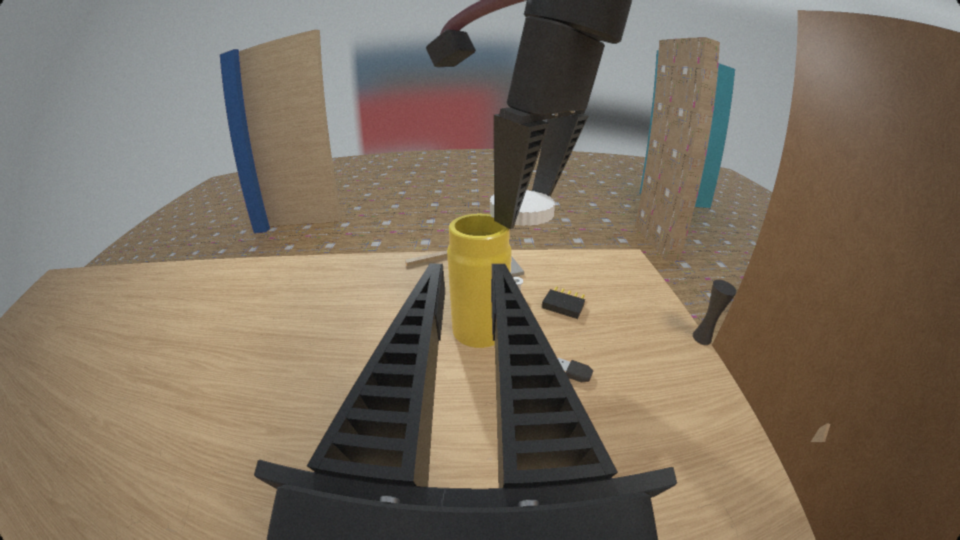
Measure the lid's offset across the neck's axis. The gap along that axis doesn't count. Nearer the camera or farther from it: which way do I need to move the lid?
Nearer the camera.
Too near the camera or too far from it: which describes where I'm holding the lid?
Too far from it.
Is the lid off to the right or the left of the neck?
It's off to the right.
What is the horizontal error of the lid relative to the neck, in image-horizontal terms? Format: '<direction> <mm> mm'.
right 35 mm
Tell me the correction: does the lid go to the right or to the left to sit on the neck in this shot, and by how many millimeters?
To the left, 35 millimeters
